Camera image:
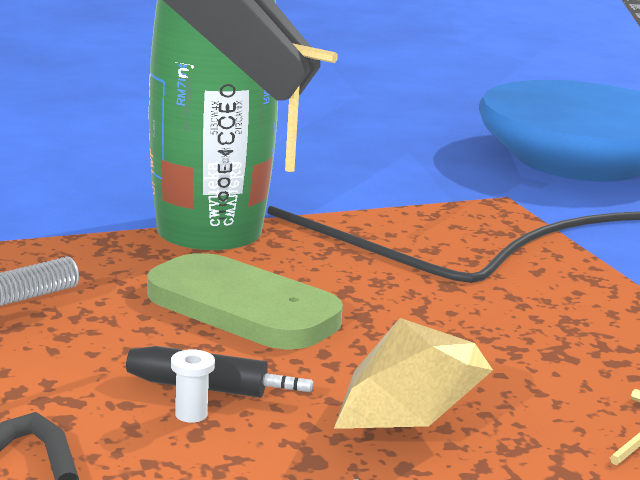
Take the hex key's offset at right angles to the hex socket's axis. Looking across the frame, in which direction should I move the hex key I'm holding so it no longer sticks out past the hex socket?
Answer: To the right.

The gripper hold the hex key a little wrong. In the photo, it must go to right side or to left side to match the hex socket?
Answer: Right side
